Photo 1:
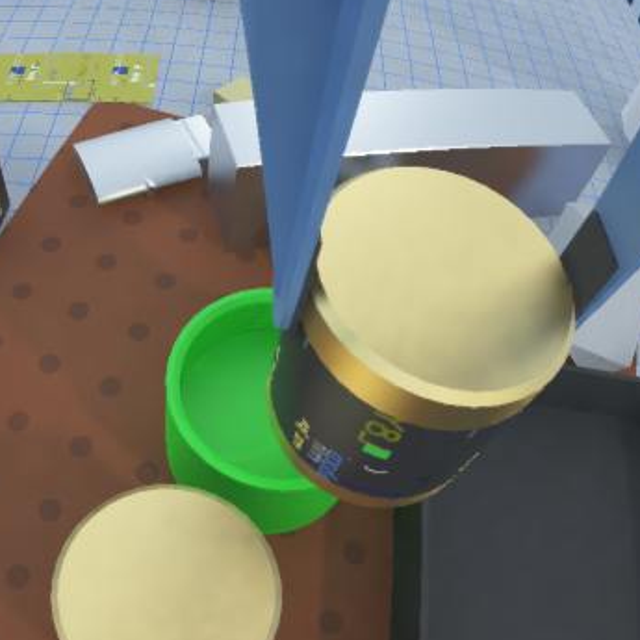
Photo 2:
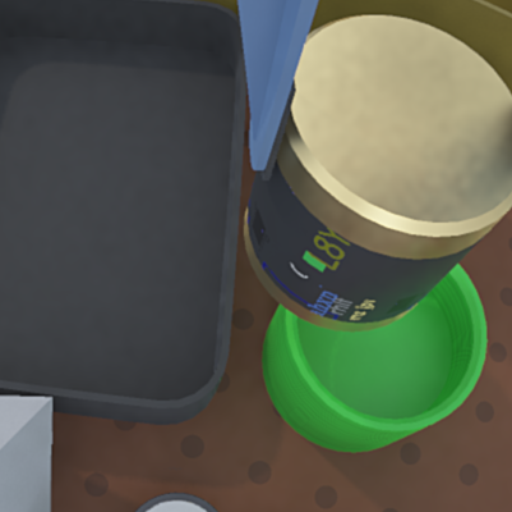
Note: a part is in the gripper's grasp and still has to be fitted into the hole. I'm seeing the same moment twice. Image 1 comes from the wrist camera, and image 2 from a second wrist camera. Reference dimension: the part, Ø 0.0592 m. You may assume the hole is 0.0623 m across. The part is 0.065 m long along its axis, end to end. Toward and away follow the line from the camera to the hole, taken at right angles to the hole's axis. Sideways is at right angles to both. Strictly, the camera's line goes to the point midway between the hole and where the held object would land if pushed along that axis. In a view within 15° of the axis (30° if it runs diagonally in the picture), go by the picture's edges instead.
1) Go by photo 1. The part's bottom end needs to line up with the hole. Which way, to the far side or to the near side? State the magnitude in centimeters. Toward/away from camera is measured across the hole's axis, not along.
far side, 0.77 cm
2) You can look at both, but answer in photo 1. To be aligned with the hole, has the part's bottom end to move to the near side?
no
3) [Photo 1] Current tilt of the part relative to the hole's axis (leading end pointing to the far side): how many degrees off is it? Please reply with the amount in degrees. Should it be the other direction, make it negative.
0
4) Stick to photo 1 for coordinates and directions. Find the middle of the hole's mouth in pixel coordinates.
(280, 382)
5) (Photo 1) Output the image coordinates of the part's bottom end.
(371, 406)
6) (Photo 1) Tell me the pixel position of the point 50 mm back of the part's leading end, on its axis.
(428, 307)
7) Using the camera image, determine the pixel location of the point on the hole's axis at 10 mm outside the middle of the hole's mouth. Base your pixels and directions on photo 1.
(284, 366)
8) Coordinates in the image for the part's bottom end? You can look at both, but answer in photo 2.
(341, 238)
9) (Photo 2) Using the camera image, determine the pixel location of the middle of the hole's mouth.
(391, 322)
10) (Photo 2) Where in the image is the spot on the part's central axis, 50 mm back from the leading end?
(393, 144)
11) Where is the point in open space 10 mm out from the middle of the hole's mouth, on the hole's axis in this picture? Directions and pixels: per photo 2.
(401, 312)
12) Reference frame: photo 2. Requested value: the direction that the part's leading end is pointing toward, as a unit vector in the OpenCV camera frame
[0.00, 0.39, 0.92]
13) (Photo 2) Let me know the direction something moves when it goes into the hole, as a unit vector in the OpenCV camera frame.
[0.00, 0.39, 0.92]
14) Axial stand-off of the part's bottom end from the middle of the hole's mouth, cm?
2.25 cm
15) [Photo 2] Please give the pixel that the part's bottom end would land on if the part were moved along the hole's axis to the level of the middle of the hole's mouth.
(323, 268)
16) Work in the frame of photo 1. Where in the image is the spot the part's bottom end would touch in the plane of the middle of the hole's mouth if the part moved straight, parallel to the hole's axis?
(352, 438)
